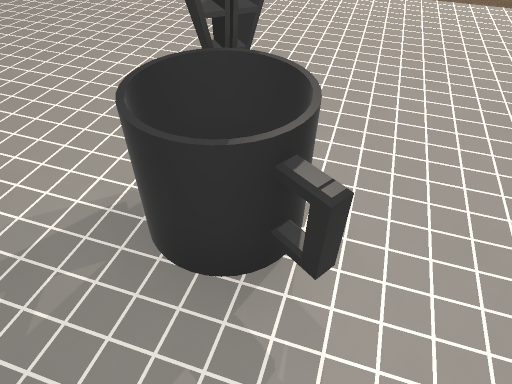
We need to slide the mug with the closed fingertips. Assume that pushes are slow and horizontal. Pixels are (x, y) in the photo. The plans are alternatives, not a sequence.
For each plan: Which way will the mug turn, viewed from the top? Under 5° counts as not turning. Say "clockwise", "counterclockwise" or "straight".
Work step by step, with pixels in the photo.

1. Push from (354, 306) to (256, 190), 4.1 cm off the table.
Center of mass: (231, 175)
Looking along the push, its line passes 0.1 cm left of the center of mass.
That leaves almost no lever to turn it.
Answer: straight

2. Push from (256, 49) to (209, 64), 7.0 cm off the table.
Center of mass: (231, 175)
Looking along the push, its line passes 3.9 cm right of the center of mass.
Pushing on the right turns it counterclockwise.
Answer: counterclockwise

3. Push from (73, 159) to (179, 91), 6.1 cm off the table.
Center of mass: (231, 175)
Looking along the push, its line passes 3.6 cm left of the center of mass.
Pushing on the left turns it clockwise.
Answer: clockwise

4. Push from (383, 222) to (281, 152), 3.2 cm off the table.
Center of mass: (231, 175)
Looking along the push, its line passes 3.1 cm right of the center of mass.
Pushing on the right turns it counterclockwise.
Answer: counterclockwise

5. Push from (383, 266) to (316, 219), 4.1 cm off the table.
Center of mass: (231, 175)
The line of the push goes through the center of mass.
That leaves almost no lever to turn it.
Answer: straight
